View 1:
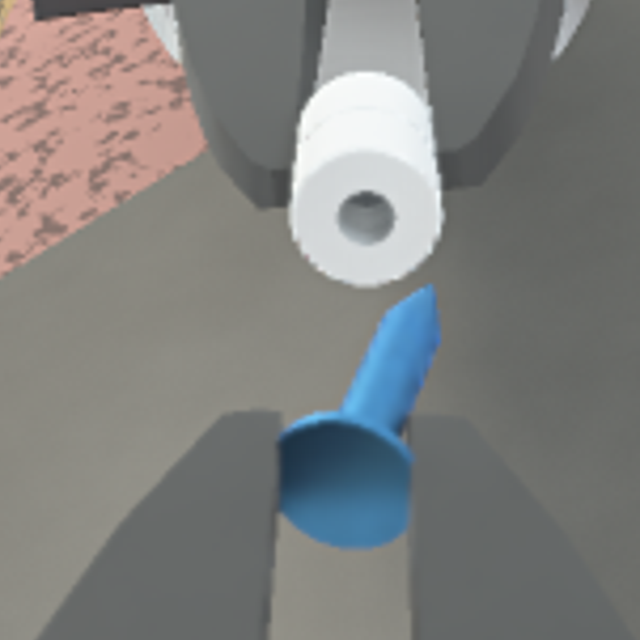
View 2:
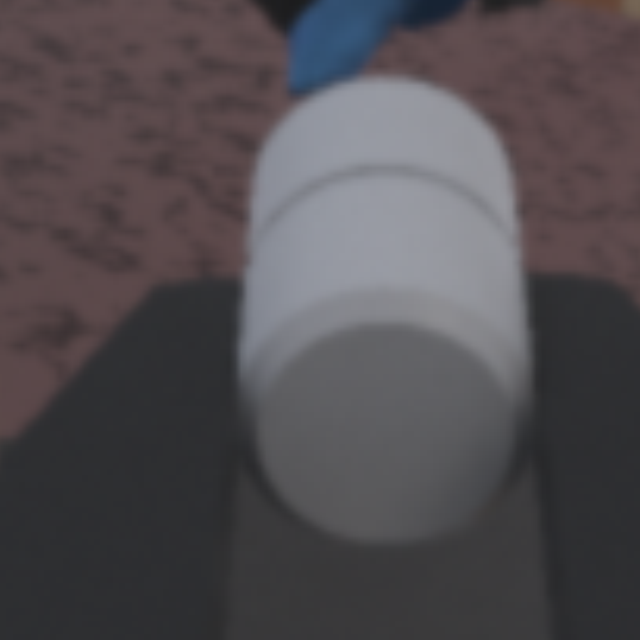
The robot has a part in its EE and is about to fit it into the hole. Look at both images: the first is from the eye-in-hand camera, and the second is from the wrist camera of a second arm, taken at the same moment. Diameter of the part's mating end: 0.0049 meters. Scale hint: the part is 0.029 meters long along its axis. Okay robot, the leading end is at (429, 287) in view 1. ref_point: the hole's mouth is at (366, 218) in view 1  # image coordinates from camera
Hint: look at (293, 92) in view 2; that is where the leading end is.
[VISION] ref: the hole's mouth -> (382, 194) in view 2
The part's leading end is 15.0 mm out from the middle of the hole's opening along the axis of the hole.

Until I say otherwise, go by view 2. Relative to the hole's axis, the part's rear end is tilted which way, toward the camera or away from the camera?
Away
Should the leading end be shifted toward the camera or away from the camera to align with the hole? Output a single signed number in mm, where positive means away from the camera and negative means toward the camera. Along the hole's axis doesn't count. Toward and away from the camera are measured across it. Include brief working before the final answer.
View 2: leading end at (293, 92), hole at (382, 194)
View 1: leading end at (429, 287), hole at (366, 218)
Let g be the gap along the axis, d the offset away from view 2's camera, and s the offset to the right in view 2
s ≈ -5.1 mm
In view 2 it looks 5.9 mm out along the axis: 0.44 g - 0.9 d - 0.04 s = 5.9
In view 1 it looks 5.7 mm out along the axis: 0.37 g + 0.92 d + 0.14 s = 5.7
Solving: g = 14.9 mm, d = 1.0 mm
Final answer: -1.0
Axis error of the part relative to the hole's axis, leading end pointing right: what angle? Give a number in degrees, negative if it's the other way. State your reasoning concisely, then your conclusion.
Leading end at (293, 92)
10 mm back along its center line: (337, 37)
If it were straight, that would be at (297, 26)
The difference has a component of 40.7 px right
At about 16.18 px/mm, that's 40.7 / 16.18 = 2.5 mm
Its rear end leans asin(2.5 / 10) = 14° that way, so its leading end points left
Final answer: -14
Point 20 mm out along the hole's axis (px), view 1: (366, 311)
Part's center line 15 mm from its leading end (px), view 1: (388, 382)
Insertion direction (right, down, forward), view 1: [0.02, -0.45, 0.89]
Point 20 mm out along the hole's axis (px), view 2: (380, 45)
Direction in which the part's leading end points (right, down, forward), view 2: [-0.25, 0.39, -0.89]
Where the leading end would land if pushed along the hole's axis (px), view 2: (285, 208)
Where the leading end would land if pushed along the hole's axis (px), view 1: (424, 220)
